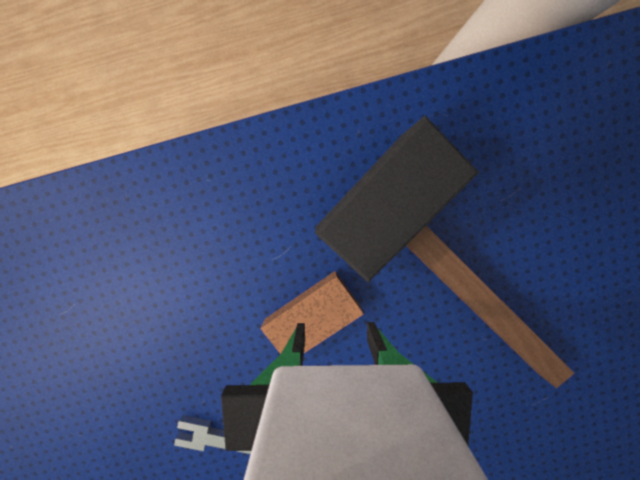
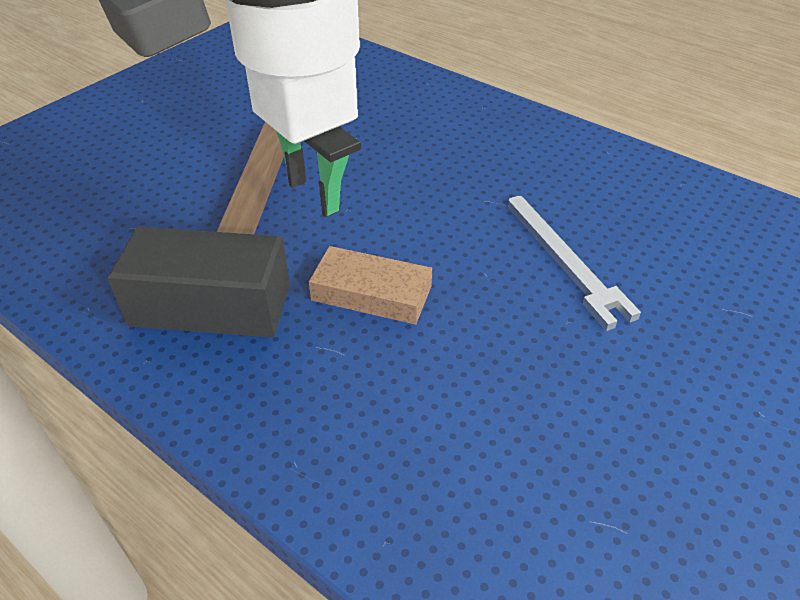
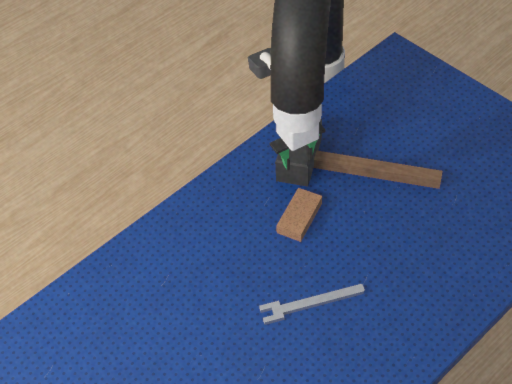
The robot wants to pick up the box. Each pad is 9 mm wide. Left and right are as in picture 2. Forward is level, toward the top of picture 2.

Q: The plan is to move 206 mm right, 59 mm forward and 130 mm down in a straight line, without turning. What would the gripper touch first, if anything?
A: The table
